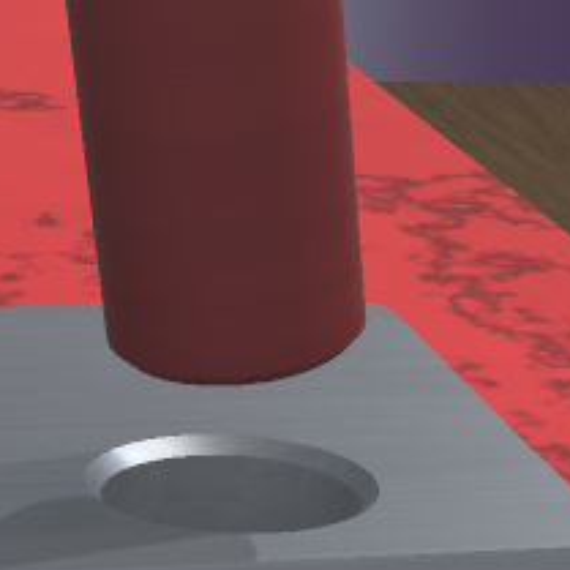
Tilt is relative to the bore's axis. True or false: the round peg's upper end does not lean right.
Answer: true
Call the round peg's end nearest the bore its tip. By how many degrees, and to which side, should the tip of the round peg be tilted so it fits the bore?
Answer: 7° to the left
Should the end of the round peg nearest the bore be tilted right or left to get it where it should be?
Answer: left
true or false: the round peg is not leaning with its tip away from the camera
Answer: false
